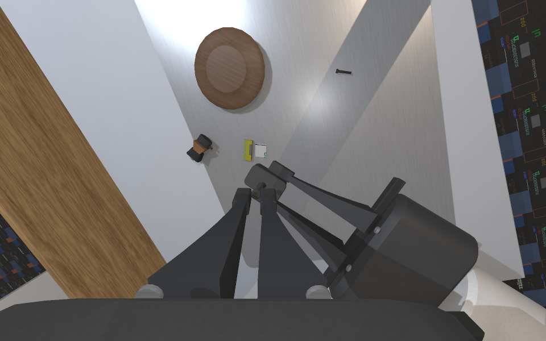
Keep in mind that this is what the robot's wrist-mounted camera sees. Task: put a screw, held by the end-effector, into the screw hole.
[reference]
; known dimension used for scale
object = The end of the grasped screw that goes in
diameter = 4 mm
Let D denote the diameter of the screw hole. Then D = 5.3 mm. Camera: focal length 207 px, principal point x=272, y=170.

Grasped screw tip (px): x=260, y=184

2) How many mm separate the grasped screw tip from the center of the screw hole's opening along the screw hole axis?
Can't tell exactly from nearly end-on: roughly 1 to 18 mm. A look from the side would help.
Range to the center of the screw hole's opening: 16.1 cm

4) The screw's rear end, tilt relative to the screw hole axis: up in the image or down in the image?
Down
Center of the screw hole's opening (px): x=262, y=185
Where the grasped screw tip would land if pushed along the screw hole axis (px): x=262, y=181

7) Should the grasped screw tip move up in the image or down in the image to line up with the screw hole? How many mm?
Down, 3.1 mm

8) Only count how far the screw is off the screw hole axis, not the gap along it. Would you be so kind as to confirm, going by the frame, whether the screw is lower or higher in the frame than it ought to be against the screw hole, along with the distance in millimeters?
Higher, 3.1 mm
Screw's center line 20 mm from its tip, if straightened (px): x=256, y=191
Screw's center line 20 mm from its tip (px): x=256, y=193
